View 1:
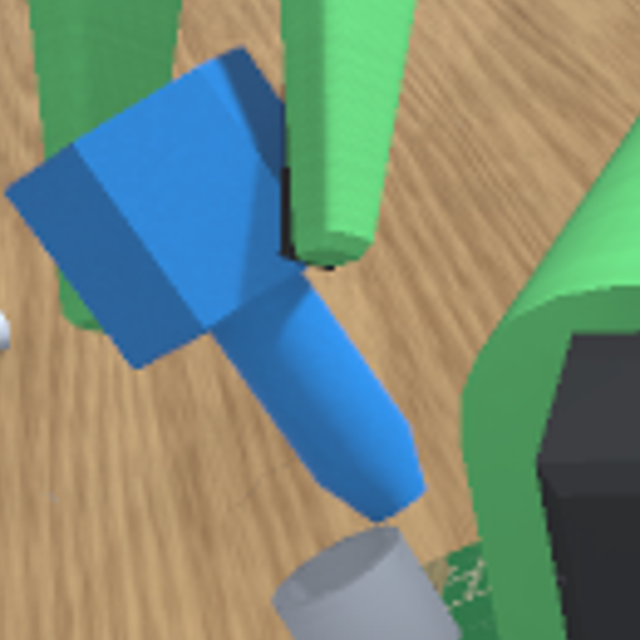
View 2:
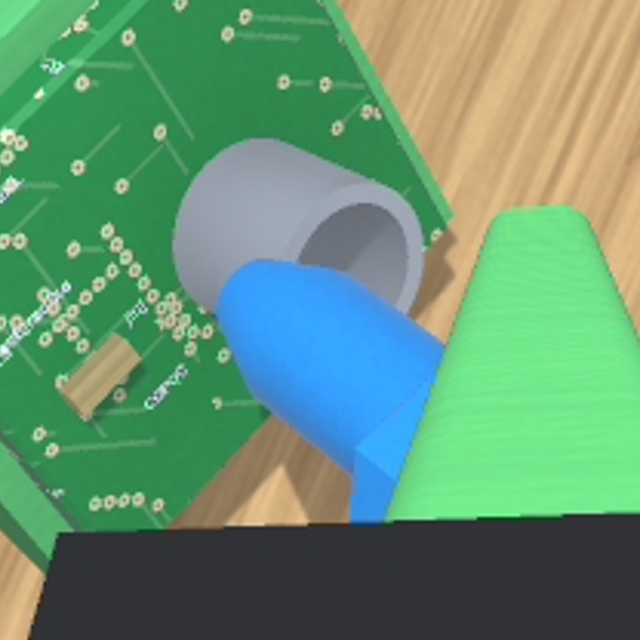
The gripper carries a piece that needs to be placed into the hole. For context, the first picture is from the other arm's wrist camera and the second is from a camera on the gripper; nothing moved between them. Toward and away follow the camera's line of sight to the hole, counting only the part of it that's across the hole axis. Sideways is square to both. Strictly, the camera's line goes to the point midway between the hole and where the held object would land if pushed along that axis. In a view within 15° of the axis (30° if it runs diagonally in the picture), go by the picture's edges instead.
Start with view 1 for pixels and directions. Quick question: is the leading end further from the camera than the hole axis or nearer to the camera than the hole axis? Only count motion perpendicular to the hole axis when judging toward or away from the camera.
Further
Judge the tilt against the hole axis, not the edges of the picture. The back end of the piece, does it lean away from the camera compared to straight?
Yes
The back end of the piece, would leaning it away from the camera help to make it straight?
No
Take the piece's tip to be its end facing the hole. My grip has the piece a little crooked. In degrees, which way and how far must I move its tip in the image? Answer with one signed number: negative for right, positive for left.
4°
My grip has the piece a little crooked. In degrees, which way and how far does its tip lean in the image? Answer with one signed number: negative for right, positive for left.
-4°
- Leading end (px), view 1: (400, 505)
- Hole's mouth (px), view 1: (336, 566)
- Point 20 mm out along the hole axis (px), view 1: (224, 388)
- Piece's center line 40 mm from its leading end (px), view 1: (152, 154)
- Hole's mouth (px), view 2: (350, 276)
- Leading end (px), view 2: (251, 297)
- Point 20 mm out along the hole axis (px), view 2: (549, 370)
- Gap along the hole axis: 1 mm
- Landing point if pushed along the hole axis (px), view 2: (246, 294)
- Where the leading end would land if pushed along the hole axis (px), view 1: (403, 510)
